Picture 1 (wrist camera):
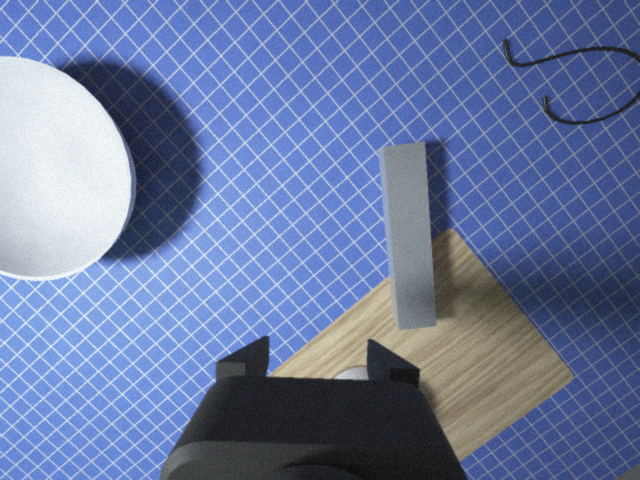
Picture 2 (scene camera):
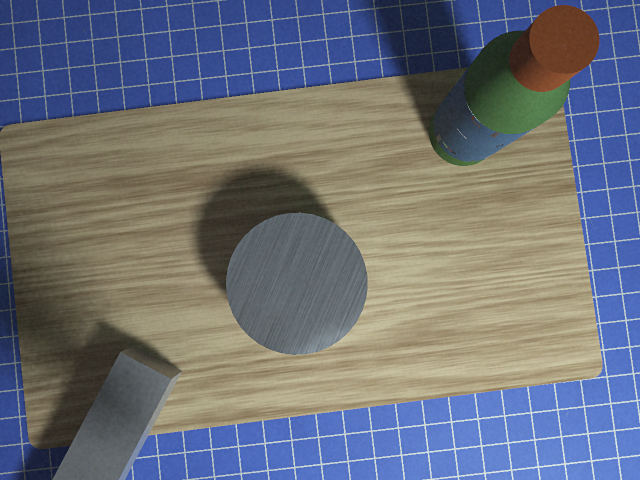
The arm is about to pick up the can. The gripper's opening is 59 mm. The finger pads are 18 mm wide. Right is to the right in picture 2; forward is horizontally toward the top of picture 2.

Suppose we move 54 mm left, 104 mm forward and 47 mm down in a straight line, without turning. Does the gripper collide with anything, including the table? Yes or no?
No
